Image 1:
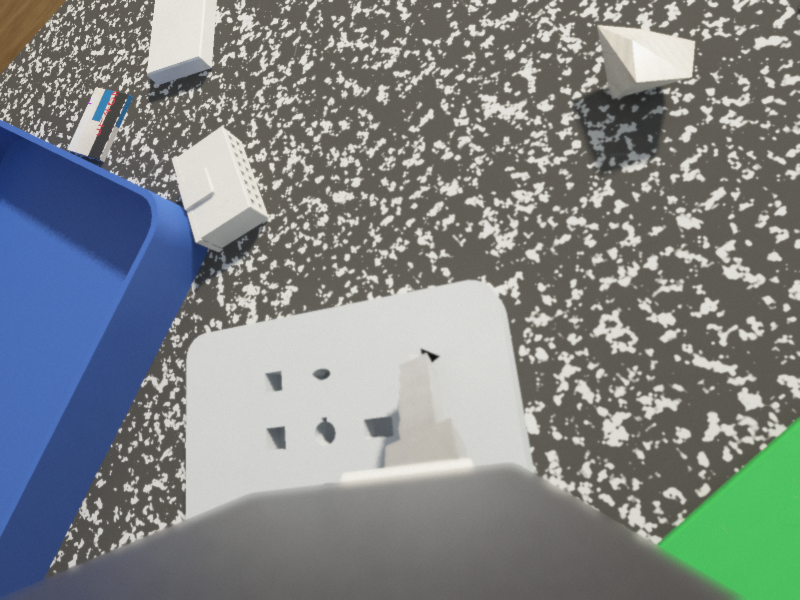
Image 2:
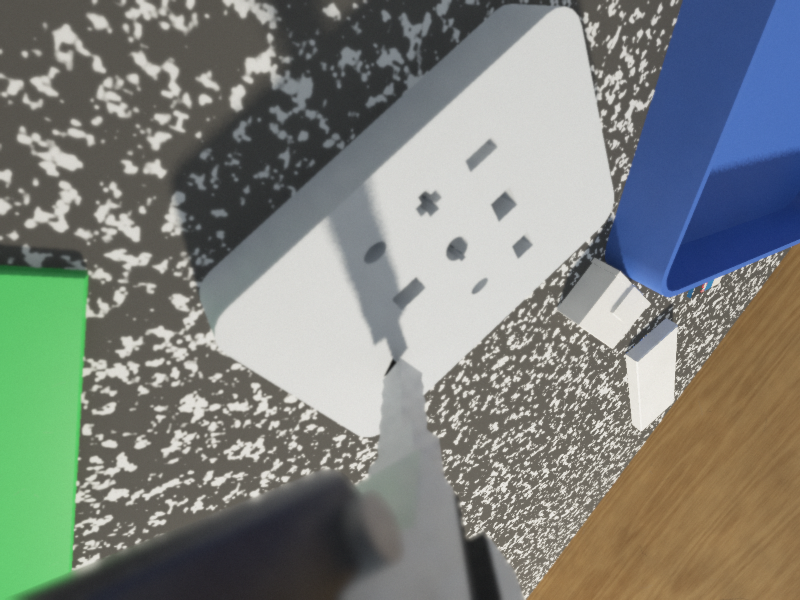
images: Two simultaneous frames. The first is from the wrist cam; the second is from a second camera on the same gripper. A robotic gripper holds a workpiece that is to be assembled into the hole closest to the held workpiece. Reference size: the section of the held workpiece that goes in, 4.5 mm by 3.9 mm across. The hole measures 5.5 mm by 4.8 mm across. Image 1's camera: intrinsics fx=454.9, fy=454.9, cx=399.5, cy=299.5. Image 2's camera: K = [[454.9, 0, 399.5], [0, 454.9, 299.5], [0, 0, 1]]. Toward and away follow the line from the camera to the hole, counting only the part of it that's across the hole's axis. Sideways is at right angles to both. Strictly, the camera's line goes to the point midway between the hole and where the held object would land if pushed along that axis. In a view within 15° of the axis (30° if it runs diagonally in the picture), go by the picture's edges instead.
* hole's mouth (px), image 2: (393, 367)

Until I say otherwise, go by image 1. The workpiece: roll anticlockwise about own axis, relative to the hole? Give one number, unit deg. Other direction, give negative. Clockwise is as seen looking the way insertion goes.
15

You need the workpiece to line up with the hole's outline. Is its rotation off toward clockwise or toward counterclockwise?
It's off toward counterclockwise.
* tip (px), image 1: (417, 358)
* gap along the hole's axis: 0.12 cm

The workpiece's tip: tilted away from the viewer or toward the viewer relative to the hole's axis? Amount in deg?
away, 27 deg

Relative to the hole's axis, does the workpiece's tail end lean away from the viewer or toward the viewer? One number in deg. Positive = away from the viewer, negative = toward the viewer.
-27

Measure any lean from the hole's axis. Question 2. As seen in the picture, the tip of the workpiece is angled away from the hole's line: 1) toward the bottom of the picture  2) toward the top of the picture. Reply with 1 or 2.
2

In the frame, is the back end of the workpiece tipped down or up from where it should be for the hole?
down

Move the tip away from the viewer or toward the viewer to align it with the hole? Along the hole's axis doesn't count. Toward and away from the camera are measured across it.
toward

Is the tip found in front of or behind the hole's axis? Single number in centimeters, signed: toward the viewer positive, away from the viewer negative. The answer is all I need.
-0.23
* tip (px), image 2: (402, 364)
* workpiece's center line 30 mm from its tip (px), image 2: (403, 430)
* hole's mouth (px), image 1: (427, 358)
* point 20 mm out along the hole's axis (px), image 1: (402, 350)
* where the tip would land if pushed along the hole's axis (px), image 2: (400, 361)
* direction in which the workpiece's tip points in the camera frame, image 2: [0.00, -0.29, 0.96]
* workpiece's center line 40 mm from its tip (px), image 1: (426, 454)
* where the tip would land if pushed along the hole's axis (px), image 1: (418, 358)
